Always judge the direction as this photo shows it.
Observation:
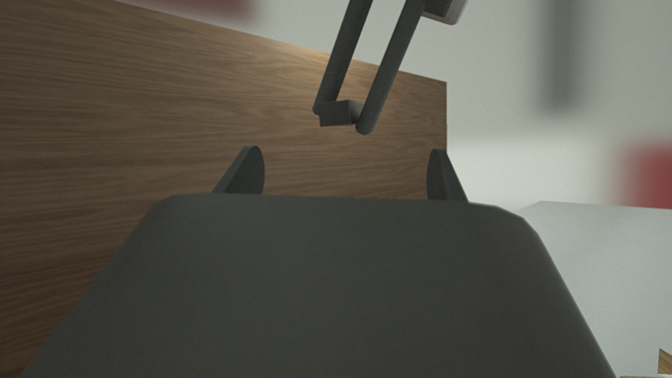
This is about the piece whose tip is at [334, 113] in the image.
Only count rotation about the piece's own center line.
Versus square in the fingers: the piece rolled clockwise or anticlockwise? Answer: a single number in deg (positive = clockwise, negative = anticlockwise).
-28
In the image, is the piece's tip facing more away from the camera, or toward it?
toward
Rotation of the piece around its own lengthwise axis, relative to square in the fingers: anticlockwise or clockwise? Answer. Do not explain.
anticlockwise
